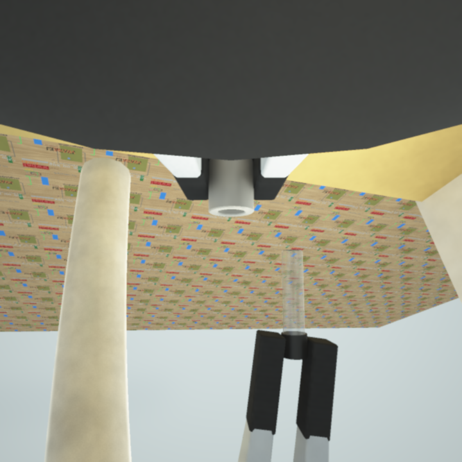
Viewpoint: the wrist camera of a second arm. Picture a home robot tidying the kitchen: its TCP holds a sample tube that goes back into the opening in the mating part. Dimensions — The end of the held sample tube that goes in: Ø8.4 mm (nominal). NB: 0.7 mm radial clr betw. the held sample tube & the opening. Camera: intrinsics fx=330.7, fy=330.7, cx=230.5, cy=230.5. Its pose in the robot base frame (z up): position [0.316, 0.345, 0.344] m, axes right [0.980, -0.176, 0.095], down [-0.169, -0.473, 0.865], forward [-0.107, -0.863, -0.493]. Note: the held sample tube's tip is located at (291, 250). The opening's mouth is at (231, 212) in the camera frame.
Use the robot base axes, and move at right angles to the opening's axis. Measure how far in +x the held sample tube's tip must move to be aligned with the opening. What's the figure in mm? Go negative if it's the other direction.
-22
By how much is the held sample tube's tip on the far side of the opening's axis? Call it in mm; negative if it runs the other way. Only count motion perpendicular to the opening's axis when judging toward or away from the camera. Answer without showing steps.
+16
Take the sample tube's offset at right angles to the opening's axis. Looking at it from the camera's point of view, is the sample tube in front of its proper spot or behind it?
behind
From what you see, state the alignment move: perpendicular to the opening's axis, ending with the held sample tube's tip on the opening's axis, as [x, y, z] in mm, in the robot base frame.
[-22.1, 17.1, 2.7]
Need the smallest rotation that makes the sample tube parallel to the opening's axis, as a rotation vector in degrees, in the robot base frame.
[-2, 1, 0]
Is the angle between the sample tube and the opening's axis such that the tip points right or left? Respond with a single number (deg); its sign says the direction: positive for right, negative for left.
+0.4
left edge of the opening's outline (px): (217, 212)
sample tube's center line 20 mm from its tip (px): (293, 300)
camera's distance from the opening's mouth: 12.2 cm
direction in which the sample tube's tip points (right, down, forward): [0.00, -0.99, 0.12]
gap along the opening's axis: 13 mm
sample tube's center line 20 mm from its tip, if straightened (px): (293, 300)
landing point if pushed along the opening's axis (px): (290, 219)
